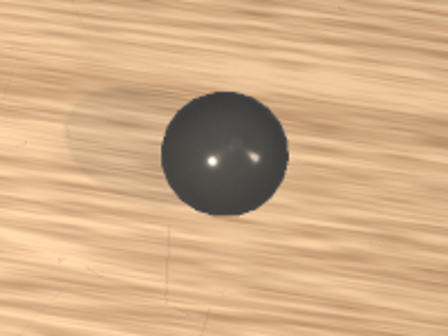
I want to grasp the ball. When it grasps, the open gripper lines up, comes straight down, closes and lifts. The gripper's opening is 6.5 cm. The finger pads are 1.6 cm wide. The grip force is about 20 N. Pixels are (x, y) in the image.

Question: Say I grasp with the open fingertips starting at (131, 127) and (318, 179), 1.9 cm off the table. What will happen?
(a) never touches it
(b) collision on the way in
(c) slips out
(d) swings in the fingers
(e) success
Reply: e
